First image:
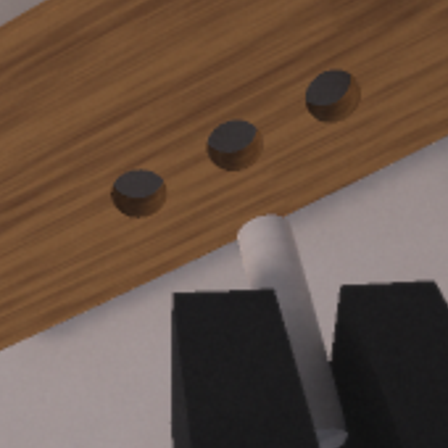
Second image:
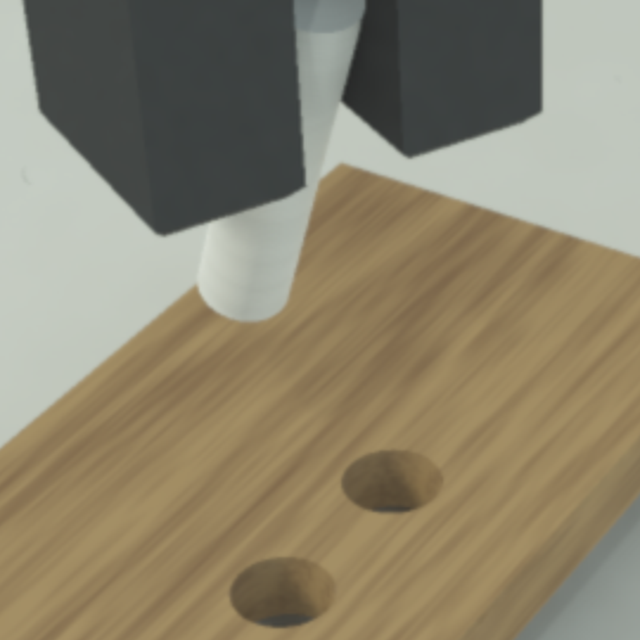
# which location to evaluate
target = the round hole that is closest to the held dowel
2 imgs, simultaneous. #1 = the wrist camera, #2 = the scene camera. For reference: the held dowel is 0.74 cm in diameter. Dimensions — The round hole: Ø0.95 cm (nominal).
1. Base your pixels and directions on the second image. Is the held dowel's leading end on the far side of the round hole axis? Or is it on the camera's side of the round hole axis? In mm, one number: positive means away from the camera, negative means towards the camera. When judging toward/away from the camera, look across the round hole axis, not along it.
+2.3
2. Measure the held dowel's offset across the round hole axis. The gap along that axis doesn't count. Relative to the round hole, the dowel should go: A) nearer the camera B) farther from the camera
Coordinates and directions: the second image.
A
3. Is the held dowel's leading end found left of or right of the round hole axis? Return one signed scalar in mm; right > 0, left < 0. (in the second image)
-1.3
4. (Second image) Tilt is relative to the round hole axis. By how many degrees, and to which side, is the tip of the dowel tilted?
12° to the left
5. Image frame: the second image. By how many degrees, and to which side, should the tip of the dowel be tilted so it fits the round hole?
12° to the right
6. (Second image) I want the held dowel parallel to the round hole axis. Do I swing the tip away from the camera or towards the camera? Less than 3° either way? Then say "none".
towards
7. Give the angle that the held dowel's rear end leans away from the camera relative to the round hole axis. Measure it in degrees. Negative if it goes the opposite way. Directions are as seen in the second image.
-16
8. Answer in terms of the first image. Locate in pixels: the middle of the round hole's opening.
(235, 145)
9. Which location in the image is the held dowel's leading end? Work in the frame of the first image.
(264, 232)
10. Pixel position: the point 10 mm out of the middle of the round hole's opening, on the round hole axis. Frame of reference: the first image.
(243, 175)
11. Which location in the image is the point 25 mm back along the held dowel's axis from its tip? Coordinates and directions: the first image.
(306, 397)
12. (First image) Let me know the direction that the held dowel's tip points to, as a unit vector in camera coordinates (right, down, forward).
[-0.11, -0.75, 0.66]
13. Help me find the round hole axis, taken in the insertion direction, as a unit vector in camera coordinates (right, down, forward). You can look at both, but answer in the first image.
[-0.03, -0.49, 0.87]
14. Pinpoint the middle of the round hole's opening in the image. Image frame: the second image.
(282, 591)
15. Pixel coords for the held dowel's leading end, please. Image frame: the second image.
(243, 285)
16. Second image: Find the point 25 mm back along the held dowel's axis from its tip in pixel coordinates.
(297, 58)
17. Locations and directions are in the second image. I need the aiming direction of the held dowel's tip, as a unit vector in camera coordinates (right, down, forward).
[-0.21, 0.52, 0.83]
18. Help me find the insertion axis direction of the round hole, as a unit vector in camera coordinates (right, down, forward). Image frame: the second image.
[0.02, 0.73, 0.68]
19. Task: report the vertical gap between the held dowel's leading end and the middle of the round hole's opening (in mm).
30.9 mm
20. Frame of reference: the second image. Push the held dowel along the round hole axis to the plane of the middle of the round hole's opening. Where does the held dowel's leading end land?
(266, 575)
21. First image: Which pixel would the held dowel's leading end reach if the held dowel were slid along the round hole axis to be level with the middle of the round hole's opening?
(234, 131)
